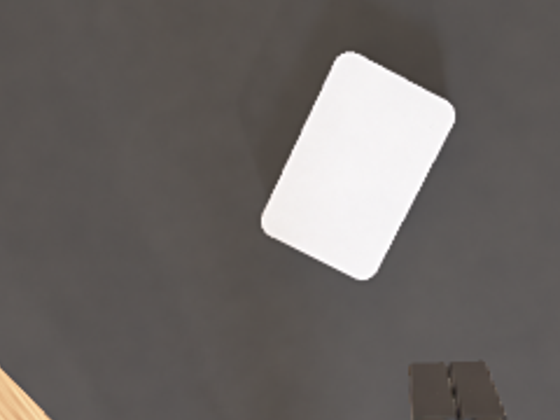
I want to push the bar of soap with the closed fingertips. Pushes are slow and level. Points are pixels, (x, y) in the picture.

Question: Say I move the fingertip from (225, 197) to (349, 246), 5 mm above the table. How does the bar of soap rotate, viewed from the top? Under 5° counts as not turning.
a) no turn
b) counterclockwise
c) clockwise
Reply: b
